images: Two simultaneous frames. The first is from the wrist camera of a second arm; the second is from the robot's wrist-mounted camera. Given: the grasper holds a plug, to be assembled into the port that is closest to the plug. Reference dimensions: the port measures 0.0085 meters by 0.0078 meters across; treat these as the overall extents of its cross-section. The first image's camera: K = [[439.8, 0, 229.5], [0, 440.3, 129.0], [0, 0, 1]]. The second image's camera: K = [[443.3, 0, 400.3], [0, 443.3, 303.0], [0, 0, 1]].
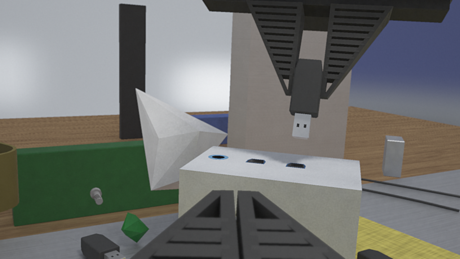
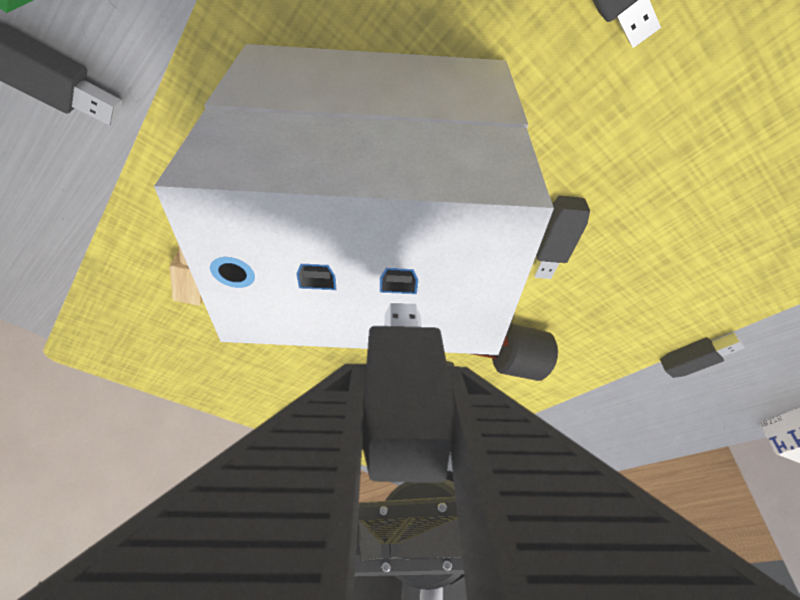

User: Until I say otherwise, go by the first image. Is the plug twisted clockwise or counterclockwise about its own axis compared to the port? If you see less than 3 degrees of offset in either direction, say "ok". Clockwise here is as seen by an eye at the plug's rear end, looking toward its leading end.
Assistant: ok
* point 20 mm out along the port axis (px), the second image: (396, 346)
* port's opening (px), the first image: (296, 165)
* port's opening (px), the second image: (398, 281)
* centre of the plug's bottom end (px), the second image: (402, 316)
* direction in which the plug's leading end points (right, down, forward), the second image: [-0.02, -0.50, 0.87]
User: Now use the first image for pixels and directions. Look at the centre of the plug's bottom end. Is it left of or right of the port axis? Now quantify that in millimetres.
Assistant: 1 mm right
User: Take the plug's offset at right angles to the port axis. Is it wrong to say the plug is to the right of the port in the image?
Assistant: No
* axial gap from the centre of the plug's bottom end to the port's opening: 14 mm
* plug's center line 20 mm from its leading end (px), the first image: (305, 99)
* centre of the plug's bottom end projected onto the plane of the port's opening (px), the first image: (298, 164)
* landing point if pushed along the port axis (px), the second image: (403, 273)
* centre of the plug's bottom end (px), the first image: (300, 137)
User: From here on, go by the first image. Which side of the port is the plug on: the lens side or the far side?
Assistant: the far side
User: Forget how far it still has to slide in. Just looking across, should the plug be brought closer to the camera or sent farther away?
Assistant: closer
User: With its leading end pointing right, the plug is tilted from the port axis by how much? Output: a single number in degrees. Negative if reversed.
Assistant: -3
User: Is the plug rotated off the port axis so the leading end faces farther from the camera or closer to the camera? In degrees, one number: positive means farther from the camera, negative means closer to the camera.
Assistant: -19
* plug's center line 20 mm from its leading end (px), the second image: (405, 373)
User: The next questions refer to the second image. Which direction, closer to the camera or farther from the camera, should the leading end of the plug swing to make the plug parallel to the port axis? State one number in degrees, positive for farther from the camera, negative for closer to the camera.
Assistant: -19
